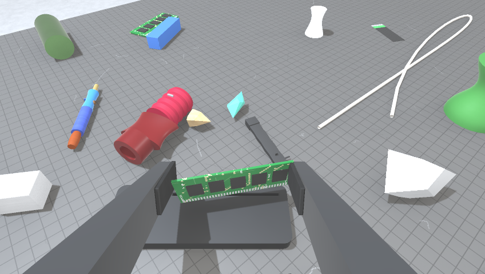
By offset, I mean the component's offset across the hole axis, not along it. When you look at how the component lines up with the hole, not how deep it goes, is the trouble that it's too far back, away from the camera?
No
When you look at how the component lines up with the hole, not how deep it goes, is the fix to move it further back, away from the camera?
Yes
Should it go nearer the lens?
No
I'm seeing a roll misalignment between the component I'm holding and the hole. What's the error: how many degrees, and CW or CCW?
10° CCW
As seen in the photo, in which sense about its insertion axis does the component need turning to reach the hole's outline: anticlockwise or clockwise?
clockwise
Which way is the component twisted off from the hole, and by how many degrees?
Counterclockwise, 10°
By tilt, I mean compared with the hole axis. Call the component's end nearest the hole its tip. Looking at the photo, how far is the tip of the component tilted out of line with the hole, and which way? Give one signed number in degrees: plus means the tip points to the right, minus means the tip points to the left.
2°
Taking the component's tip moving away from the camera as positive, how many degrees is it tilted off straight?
7°
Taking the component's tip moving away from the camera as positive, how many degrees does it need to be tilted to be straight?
-7°
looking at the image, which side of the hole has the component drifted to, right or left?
right
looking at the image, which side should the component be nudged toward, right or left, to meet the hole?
left
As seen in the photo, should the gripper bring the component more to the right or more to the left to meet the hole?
It should bring it more to the left.
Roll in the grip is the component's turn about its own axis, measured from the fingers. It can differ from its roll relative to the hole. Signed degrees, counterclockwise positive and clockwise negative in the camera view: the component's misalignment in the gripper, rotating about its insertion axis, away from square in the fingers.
10°
